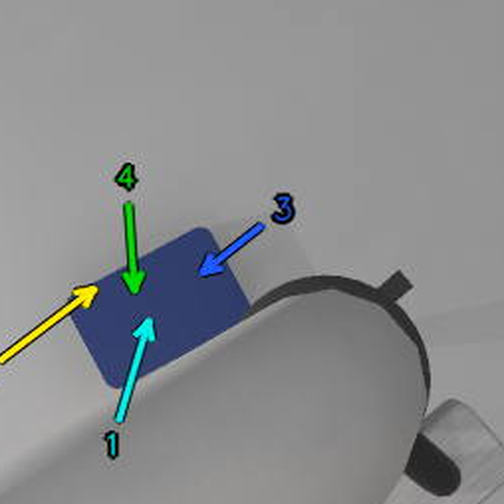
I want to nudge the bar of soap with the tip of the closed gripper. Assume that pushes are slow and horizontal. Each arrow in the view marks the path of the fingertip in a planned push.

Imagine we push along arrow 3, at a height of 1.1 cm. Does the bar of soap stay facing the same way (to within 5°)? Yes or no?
Yes
